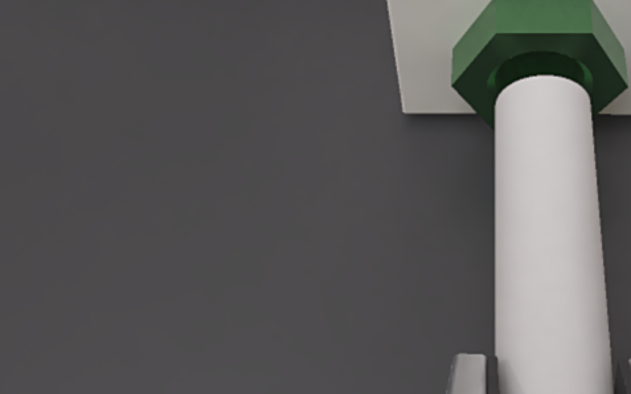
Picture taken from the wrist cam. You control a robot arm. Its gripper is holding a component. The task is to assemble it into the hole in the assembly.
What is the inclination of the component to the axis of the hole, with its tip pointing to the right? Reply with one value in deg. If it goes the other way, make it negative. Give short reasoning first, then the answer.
Tip at (542, 106)
50 mm back along its center line: (552, 347)
If it were straight, that would be at (552, 347)
The difference has a component of 0.0 px to the right
At about 6.12 px/mm, that's 0.0 / 6.12 = 0.0 mm
Its rear end leans asin(0.0 / 50) = 0° that way
So: 0
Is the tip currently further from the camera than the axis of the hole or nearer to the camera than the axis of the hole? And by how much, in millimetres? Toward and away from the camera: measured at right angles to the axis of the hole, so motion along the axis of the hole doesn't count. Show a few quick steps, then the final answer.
Tip at (542, 106), hole at (539, 86)
Gap along the axis ≈ 8.8 mm
Pushed straight in, it lands at (541, 72)
Its miss has a component of 14.1 px nearer to the camera
Scale that way ≈ 3.11 px/mm
Offset = 14.1 / 3.11 = 4.5 mm
So: Nearer, 4.5 mm
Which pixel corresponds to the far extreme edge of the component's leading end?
(543, 134)
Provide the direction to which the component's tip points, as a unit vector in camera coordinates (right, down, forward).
[0.01, -0.84, 0.55]
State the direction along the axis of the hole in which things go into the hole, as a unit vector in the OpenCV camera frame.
[0.01, -0.84, 0.55]
